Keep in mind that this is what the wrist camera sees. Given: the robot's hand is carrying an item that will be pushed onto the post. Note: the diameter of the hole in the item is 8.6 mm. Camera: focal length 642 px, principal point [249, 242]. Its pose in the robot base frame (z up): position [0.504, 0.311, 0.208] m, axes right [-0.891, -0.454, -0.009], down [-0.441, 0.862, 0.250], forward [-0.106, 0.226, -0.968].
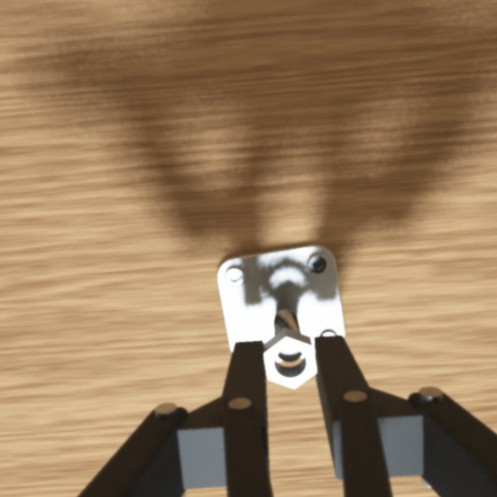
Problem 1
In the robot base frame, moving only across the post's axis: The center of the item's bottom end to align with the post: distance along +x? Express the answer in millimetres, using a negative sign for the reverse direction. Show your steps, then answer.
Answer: Move right ≈ 0.2 mm, along [-0.83, -0.56, 0.00]
Move farther from the camera ≈ 0.0 mm, along [-0.56, 0.83, 0.00]
x: 0.2 × -0.83 + 0.0 × -0.56 = -0.2 mm
Answer: -0.2

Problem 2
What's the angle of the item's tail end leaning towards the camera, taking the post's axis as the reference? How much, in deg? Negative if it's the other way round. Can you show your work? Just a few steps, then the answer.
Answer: Leading end at [289, 352]
10 mm back along its center line: [291, 368]
If it were straight, that would be at [291, 368]
The difference has a component of 0.2 px farther from the camera
At about 3.6 px/mm, that's 0.2 / 3.6 = 0.1 mm
Its tail end leans asin(0.1 / 10) = 1° that way, so its leading end points closer to the camera
Answer: -1

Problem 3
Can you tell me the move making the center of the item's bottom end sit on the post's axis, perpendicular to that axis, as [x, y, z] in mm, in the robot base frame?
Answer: [-0.2, -0.1, 0.0]
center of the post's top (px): [289, 350]
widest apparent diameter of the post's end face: 28 px
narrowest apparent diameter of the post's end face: 26 px
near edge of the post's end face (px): [287, 337]
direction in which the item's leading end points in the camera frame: [0.01, -0.25, 0.97]
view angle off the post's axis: 24°
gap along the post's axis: 1.4 mm
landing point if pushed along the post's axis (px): [288, 350]
